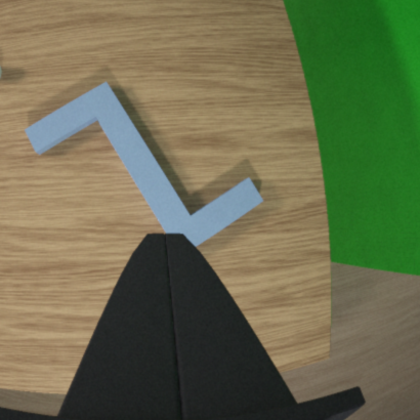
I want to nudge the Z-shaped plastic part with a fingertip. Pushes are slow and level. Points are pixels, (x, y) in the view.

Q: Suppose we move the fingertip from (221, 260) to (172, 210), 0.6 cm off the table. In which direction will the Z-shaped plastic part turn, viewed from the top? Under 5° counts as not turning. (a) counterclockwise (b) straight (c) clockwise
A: b
